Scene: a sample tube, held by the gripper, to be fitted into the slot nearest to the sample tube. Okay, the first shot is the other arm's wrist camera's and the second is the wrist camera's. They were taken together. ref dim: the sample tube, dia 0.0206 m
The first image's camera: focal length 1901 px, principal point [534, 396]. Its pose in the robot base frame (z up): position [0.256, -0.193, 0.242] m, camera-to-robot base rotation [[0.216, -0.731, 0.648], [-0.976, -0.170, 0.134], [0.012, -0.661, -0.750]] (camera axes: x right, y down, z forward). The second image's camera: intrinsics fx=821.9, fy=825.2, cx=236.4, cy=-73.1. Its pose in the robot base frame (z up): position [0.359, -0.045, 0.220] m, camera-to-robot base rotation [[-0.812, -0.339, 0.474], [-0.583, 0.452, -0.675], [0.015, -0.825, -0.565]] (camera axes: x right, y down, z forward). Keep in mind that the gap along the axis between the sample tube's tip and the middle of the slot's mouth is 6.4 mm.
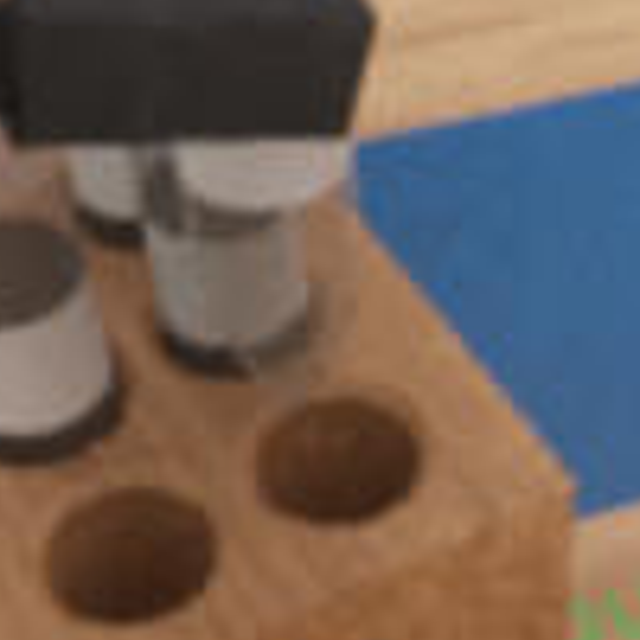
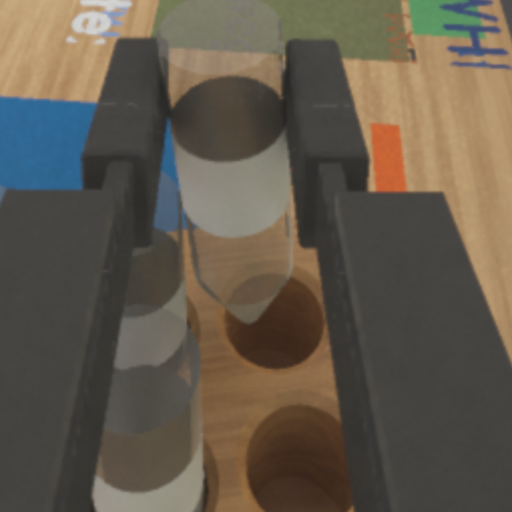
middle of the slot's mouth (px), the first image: [335, 450]
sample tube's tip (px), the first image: [292, 395]
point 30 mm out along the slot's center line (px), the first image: [318, 293]
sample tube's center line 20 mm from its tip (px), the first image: [279, 279]
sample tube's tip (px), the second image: [248, 311]
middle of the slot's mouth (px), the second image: [274, 314]
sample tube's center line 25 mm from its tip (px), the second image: [240, 237]
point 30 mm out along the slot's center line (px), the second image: [280, 230]
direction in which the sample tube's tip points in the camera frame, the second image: [0.07, 0.84, 0.54]
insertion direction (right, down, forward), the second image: [-0.01, 0.82, 0.56]
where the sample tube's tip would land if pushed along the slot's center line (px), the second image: [247, 328]
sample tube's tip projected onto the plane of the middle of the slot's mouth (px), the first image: [296, 426]

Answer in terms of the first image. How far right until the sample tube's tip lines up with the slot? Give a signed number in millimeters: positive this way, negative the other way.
5

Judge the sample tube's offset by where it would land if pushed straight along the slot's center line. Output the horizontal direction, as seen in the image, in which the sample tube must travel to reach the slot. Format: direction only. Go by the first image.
right

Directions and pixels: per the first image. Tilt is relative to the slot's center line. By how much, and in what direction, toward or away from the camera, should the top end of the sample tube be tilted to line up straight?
5° toward the camera

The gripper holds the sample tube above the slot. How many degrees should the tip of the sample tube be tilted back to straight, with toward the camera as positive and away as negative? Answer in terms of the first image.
-5°

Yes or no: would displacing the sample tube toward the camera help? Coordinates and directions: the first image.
Yes

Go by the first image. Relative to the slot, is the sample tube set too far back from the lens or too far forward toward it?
Too far back from the lens, 5 mm.
